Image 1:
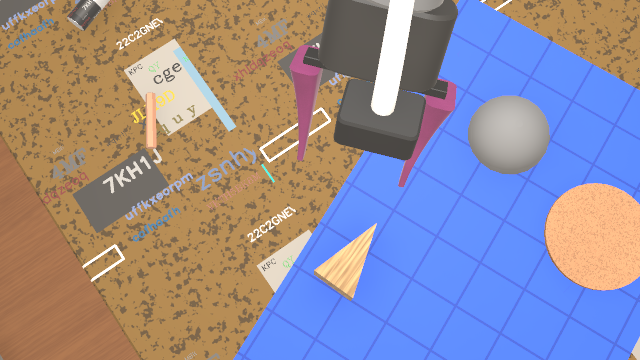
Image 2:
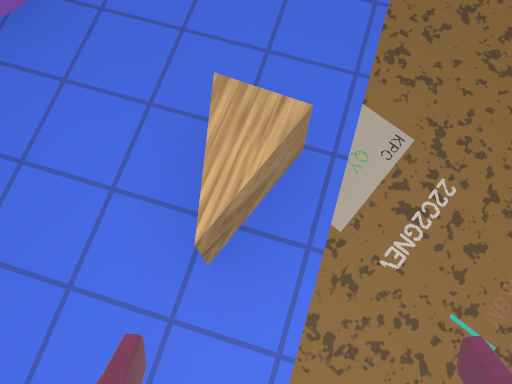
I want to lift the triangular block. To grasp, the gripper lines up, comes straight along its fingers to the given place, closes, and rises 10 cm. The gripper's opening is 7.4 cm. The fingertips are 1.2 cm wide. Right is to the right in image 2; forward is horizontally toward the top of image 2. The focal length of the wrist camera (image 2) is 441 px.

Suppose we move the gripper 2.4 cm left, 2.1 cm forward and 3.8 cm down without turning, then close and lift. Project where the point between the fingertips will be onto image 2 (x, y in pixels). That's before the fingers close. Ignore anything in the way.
(218, 284)

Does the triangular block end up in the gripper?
No.
